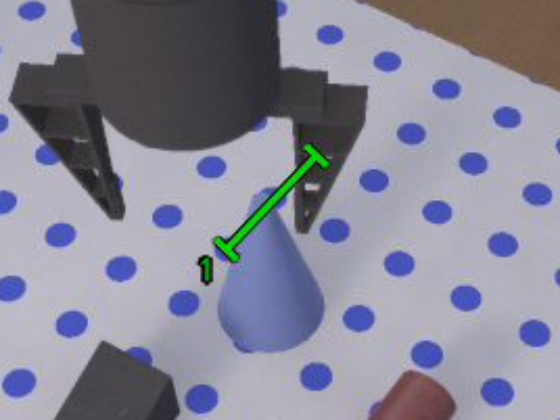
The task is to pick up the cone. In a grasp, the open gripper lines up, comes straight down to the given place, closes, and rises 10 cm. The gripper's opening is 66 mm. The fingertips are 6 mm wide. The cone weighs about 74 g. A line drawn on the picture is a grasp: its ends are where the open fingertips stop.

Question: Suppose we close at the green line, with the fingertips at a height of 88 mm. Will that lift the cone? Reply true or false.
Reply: false
